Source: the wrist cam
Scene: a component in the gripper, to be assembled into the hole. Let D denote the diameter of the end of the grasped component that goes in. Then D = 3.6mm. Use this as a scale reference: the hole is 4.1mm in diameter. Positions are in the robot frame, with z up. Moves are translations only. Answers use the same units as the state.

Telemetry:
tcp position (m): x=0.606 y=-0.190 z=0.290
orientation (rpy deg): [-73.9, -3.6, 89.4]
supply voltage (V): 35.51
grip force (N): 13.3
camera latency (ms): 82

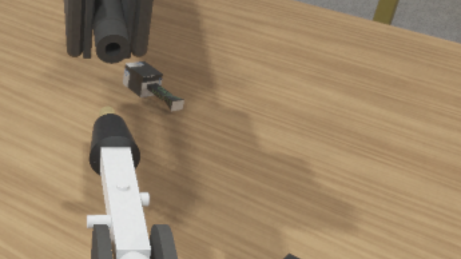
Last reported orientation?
[-73.9, -3.6, 89.4]

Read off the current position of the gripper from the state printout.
x=0.606 y=-0.190 z=0.290

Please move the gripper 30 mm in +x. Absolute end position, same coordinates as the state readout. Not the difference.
x=0.636 y=-0.190 z=0.290
